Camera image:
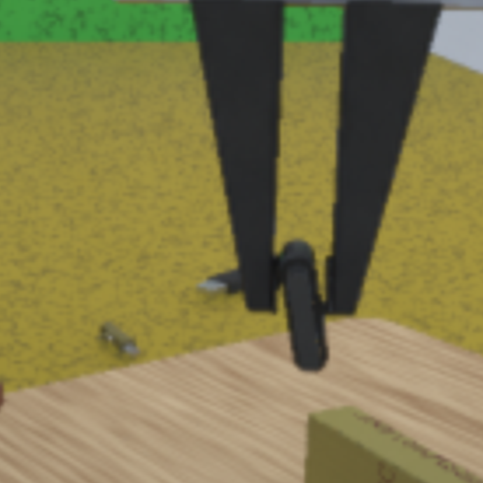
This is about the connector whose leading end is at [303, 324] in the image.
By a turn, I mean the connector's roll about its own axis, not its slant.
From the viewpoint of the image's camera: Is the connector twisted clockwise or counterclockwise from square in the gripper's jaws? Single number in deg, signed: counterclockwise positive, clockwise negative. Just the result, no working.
11
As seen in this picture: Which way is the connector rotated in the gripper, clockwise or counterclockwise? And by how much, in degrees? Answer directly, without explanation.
11 degrees counterclockwise
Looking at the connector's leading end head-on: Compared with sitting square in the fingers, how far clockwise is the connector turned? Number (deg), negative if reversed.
-11
